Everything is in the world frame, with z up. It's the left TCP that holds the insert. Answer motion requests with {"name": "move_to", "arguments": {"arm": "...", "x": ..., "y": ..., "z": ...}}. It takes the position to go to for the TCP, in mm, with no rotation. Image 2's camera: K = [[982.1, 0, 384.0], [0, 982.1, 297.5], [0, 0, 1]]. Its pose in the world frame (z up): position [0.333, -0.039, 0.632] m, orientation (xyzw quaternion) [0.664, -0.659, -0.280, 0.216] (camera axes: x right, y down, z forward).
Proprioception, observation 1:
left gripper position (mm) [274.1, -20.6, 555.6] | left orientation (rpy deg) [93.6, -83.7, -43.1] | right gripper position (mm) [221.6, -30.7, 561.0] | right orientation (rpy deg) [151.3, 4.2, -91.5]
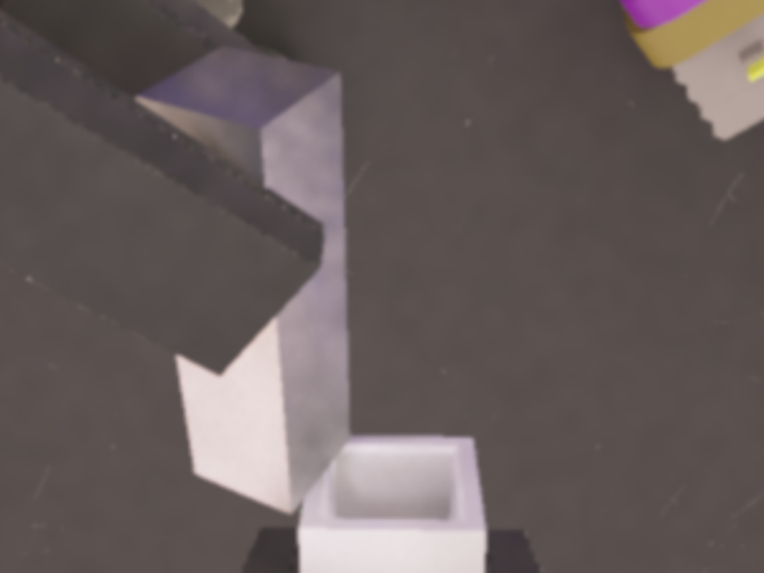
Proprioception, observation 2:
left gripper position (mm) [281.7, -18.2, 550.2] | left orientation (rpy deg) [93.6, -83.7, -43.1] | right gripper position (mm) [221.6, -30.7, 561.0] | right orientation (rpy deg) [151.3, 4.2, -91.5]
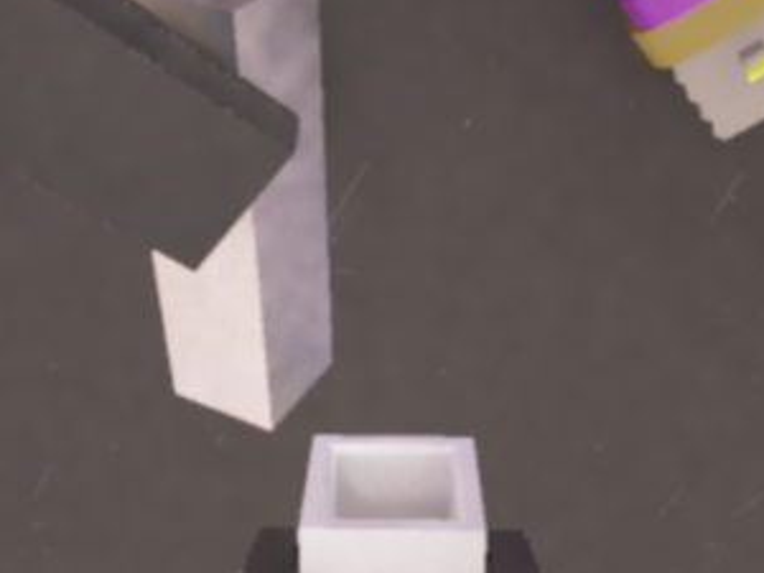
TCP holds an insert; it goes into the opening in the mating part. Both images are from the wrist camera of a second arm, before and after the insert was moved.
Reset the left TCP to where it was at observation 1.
{"name": "move_to", "arguments": {"arm": "left", "x": 274.1, "y": -20.6, "z": 555.6}}
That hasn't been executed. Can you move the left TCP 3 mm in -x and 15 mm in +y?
{"name": "move_to", "arguments": {"arm": "left", "x": 278.7, "y": -3.2, "z": 550.2}}
